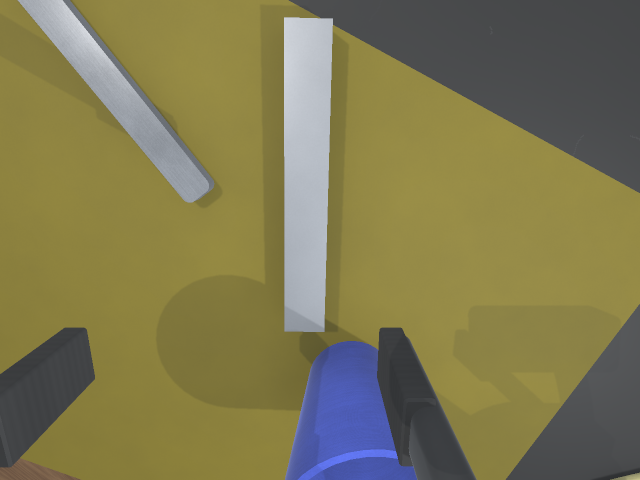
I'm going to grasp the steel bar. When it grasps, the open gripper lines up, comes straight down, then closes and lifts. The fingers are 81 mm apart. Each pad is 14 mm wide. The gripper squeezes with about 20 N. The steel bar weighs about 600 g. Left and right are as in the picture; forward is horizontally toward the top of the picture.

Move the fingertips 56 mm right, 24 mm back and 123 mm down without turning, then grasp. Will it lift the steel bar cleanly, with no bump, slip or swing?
No.

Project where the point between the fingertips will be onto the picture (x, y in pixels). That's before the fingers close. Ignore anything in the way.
[368, 279]

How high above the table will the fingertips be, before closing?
3 mm

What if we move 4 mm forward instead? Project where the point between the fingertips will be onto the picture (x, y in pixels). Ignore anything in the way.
[234, 340]

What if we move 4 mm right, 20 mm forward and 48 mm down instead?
[268, 241]

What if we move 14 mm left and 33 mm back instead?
[197, 447]

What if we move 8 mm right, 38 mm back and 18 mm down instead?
[275, 419]

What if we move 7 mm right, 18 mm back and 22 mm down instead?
[272, 364]

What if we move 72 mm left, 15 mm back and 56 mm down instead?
[102, 314]

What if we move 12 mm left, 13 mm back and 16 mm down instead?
[211, 361]

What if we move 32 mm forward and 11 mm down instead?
[236, 234]
